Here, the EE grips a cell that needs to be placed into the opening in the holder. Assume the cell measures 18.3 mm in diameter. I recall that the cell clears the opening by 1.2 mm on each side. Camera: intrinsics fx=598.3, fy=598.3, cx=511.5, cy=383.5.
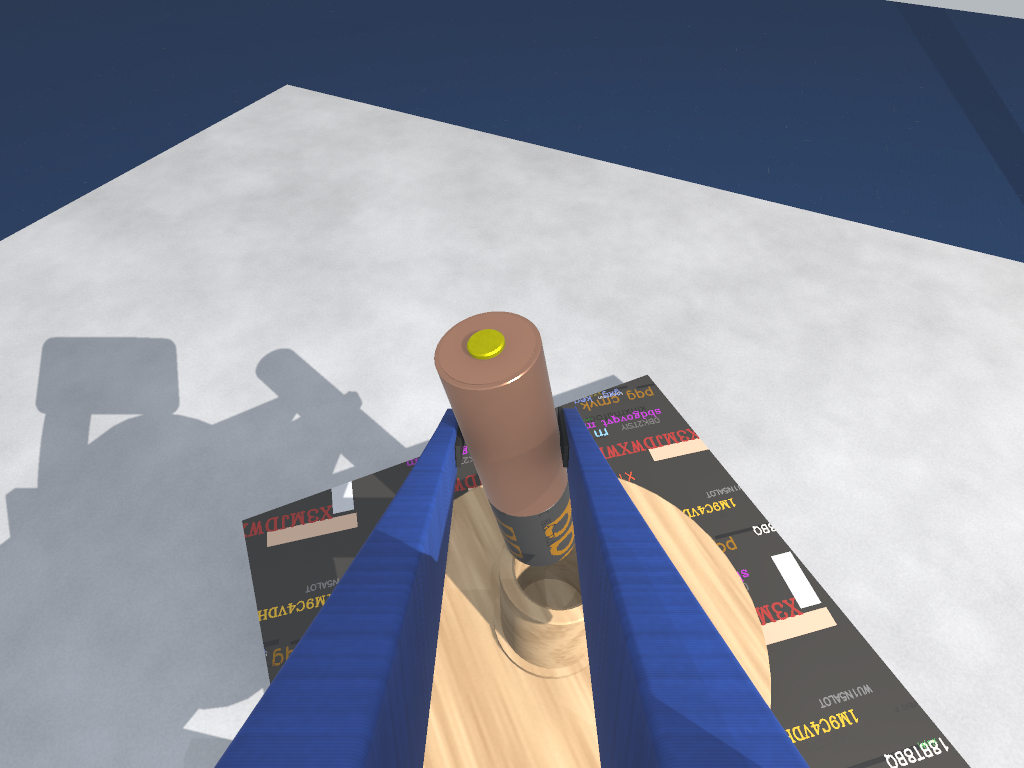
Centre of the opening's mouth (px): (557, 564)
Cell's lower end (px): (540, 531)
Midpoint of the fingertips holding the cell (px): (512, 416)
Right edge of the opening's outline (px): (600, 570)
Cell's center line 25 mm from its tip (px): (524, 476)
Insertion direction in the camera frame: [0.00, 0.66, 0.75]
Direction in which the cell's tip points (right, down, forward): [0.17, 0.66, 0.74]
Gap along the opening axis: 2.4 mm
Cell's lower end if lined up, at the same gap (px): (557, 560)
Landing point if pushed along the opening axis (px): (540, 536)

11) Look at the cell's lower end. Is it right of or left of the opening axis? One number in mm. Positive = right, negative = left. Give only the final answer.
-4.7

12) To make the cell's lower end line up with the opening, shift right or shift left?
Right

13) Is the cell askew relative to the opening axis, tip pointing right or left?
Right

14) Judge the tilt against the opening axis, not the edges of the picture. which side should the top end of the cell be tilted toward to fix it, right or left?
right

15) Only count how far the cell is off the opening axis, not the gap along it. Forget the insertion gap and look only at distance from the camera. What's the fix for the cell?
Move it toward the camera.

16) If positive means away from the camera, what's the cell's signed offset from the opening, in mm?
+6.9 mm
